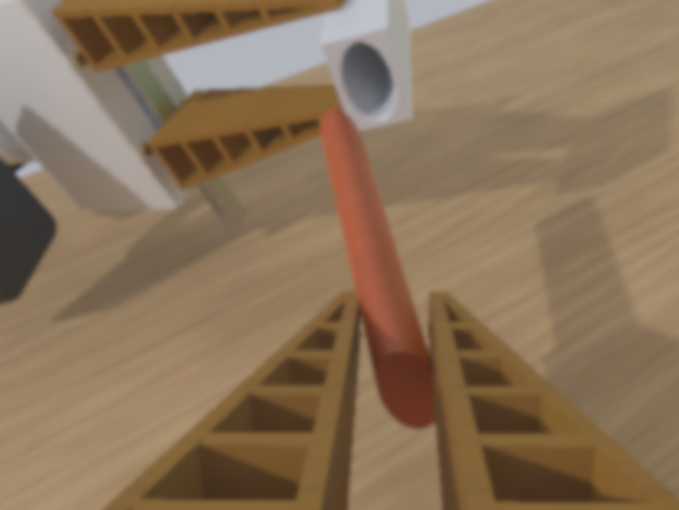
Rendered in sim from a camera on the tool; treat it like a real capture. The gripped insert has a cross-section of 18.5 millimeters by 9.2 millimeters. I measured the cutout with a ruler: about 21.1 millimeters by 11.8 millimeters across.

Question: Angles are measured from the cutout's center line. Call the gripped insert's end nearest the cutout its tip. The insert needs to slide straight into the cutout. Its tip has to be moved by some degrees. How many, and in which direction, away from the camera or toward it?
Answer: 9 degrees, toward the camera.
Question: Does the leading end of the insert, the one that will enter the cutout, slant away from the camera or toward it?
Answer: away
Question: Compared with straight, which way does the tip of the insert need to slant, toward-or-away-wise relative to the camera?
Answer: Toward the camera
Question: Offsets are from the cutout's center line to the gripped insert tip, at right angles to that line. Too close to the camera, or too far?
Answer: Too far.
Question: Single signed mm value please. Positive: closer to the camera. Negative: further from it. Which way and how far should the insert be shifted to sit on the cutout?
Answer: 8.3
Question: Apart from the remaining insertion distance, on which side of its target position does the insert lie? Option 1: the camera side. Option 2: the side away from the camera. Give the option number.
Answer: 2
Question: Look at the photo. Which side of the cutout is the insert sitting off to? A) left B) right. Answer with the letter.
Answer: A
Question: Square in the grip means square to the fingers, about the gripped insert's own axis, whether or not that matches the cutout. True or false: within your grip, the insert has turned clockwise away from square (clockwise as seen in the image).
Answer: False
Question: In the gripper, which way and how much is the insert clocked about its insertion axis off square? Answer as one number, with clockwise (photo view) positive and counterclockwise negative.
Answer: -17°
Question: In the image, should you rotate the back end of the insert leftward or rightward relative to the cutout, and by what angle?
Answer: Leftward, 9°
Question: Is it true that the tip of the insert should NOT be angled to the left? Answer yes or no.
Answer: yes
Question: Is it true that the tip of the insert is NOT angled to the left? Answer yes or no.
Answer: no
